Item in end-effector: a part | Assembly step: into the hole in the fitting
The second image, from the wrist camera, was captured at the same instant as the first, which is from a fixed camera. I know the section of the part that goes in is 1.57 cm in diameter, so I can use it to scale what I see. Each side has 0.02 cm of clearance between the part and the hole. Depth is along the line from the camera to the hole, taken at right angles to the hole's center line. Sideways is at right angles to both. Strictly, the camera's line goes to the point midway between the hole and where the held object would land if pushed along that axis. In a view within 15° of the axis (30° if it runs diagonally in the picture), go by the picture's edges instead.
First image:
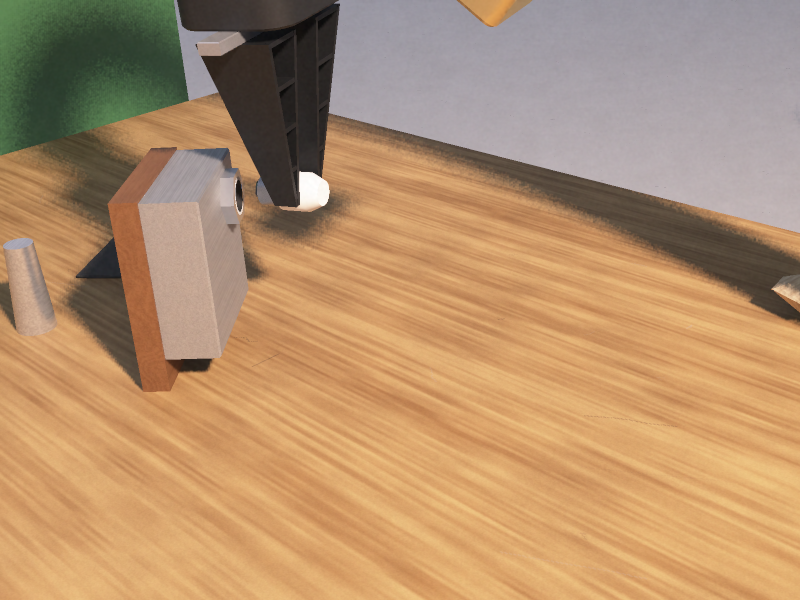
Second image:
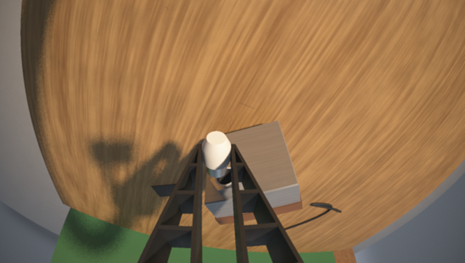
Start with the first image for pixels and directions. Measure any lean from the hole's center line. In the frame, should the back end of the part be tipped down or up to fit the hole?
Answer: up
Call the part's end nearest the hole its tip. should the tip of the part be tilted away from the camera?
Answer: no
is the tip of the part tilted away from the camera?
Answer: yes
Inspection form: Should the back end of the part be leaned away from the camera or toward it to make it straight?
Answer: The back end should be leaned 20° away from the camera.
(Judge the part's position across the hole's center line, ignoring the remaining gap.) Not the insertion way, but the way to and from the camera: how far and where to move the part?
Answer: 3.2 mm closer to the camera
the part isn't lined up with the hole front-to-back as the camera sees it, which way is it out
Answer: back, away from the camera
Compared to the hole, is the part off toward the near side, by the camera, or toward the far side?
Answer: Toward the far side, 3.2 mm.
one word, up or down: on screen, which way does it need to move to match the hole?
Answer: down
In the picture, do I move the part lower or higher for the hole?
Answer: Move it lower in the picture.
